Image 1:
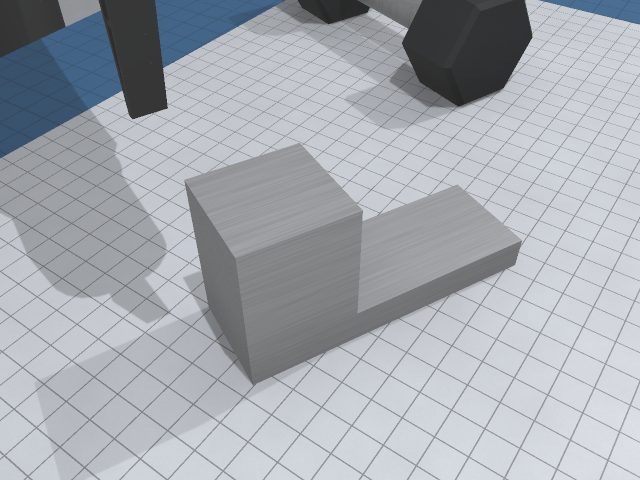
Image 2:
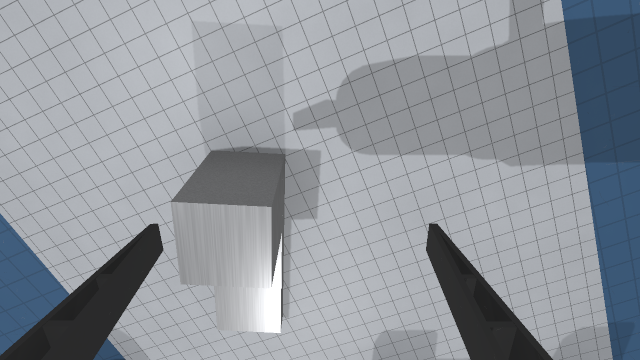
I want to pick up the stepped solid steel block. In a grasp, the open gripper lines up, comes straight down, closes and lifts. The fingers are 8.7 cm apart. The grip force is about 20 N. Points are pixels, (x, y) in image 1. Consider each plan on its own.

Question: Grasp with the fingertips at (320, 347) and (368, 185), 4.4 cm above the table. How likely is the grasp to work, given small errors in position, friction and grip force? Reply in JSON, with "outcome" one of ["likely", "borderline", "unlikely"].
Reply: {"outcome": "unlikely"}

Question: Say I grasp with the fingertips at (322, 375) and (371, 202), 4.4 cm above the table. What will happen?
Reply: It slips out as the fingers close.
